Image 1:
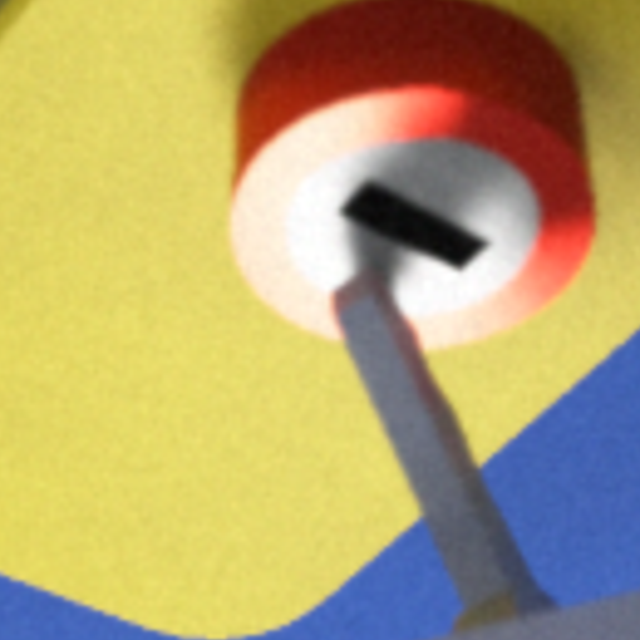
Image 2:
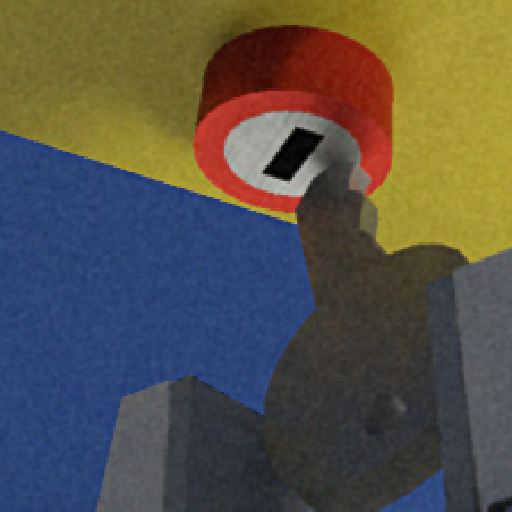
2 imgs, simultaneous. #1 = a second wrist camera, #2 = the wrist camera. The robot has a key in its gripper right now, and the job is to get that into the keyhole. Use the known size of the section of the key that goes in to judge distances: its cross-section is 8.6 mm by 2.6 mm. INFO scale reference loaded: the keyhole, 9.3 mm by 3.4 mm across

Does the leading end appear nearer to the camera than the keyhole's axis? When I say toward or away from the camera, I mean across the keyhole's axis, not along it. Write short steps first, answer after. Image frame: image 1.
Image 1: leading end at [356, 281], keyhole at [414, 227]
Image 2: leading end at [330, 179], keyhole at [292, 154]
Let g be the gap along the axis, d the offset away from image 1's camera, and s the offset to the right in image 1
s ≈ -3.5 mm
In image 1 it looks 3.0 mm out along the axis: 0.72 g + 0.69 d + 0.01 s = 3.0
In image 2 it looks 4.2 mm across the axis (right is positive): 0.96 d - 0.29 s = 4.2
Solving: g = 1.0 mm, d = 3.3 mm
Answer: no

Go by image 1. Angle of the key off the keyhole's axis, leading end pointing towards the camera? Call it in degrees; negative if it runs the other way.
17

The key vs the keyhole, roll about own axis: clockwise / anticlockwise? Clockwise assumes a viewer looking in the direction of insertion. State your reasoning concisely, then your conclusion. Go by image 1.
Across its leading end, its midline runs from [337, 293] to [376, 270]
Matched to the keyhole, that would run from [343, 294] to [370, 268]
So it's rolled about 29° clockwise
Answer: clockwise

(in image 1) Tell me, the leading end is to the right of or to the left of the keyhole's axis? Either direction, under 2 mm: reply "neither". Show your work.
Leading end at [356, 281], keyhole at [414, 227]
Gap along the axis ≈ 1.0 mm
Pushed straight in, it lands at [356, 269]
Its miss has a component of 59.8 px to the left
Scale that way ≈ 17.12 px/mm
Offset = 59.8 / 17.12 = 3.5 mm
Answer: left

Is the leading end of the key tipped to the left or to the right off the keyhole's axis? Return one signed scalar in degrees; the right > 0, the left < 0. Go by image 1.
-21

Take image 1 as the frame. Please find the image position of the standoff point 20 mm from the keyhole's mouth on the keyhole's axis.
[429, 513]

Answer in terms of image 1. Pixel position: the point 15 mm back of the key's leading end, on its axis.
[463, 509]

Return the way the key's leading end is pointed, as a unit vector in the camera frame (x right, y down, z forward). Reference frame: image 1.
[-0.42, -0.75, 0.51]

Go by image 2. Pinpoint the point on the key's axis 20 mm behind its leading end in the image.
[360, 288]

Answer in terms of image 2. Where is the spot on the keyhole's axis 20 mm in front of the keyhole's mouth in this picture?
[277, 329]

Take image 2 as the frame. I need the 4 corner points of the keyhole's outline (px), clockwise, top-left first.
[296, 125], [325, 135], [289, 182], [260, 173]

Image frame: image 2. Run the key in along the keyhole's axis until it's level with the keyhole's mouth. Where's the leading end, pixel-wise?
[330, 171]

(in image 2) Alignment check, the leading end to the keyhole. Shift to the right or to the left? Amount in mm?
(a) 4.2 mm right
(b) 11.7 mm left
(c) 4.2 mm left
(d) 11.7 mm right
c

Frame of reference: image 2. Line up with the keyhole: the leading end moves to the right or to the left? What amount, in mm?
left, 4.2 mm
